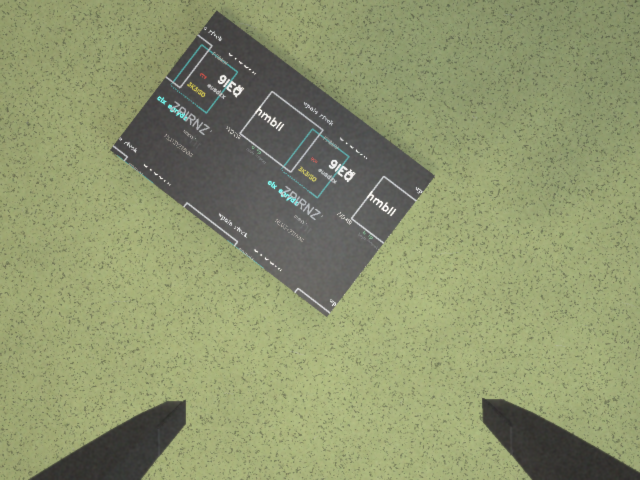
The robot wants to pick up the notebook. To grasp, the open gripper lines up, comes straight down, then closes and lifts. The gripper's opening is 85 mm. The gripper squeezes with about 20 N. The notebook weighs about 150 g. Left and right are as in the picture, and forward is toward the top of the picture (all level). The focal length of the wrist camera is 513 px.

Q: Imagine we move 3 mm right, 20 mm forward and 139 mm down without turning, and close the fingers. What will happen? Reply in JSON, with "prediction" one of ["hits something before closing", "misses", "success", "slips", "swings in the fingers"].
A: {"prediction": "slips"}

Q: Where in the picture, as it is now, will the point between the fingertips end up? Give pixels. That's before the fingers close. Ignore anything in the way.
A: [337, 295]

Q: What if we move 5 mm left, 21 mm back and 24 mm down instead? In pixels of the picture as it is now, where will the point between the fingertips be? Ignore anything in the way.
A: [318, 452]

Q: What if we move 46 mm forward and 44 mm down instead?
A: [332, 248]

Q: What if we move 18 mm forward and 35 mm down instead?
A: [332, 329]
